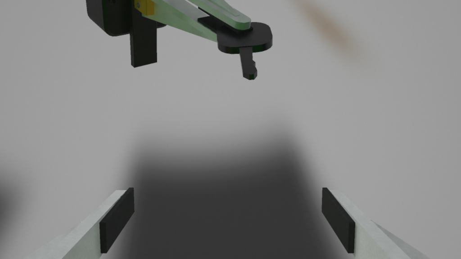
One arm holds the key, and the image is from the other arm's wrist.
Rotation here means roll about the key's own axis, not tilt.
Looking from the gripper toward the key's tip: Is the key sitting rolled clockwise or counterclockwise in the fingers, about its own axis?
Clockwise
